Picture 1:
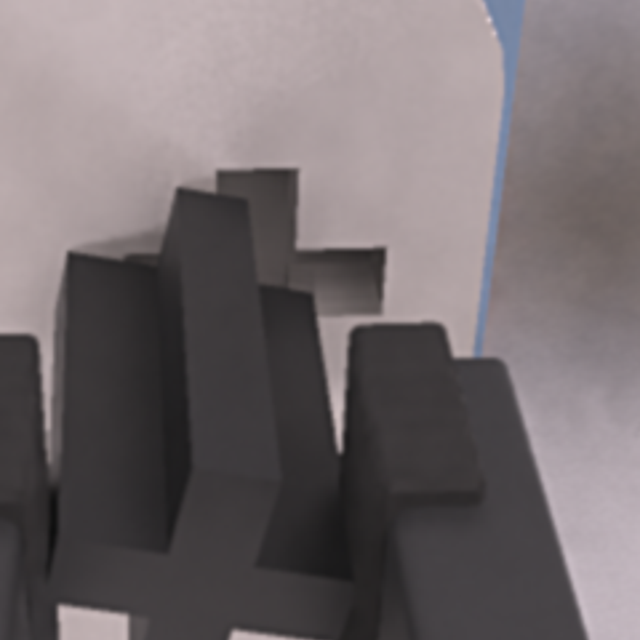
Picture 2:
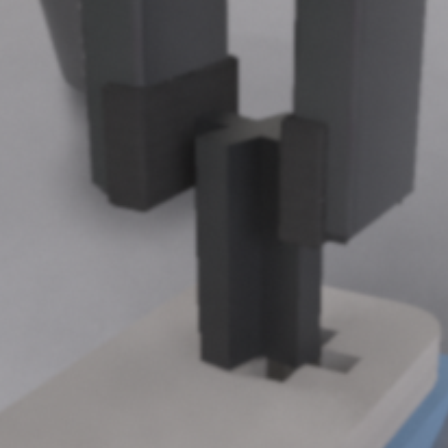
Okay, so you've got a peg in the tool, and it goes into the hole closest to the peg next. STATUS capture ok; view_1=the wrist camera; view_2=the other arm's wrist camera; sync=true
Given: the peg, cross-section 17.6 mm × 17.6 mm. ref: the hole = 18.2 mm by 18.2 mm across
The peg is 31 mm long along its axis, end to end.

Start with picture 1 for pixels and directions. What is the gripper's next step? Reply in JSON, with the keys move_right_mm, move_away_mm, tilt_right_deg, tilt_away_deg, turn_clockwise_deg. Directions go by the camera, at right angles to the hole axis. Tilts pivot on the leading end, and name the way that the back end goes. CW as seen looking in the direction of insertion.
{"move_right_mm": 5.1, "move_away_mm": -0.6, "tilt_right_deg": 0, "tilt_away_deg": 0, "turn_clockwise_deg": -13}
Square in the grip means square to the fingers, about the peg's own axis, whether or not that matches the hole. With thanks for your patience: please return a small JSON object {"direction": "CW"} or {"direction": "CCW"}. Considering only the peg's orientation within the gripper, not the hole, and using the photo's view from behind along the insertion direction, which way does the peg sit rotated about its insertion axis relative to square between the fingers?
{"direction": "CW"}
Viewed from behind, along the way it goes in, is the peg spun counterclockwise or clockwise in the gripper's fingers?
clockwise
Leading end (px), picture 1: x=183, y=301
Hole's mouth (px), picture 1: x=255, y=285
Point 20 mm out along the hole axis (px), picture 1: x=275, y=458
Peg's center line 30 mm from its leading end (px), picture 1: x=200, y=582
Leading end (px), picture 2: x=258, y=344
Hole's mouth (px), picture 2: x=294, y=351
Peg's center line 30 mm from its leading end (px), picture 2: x=259, y=134
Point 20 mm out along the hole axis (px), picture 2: x=297, y=216
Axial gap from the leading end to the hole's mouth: 0.3 mm
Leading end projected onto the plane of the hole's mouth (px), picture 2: x=258, y=346
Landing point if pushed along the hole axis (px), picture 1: x=183, y=299
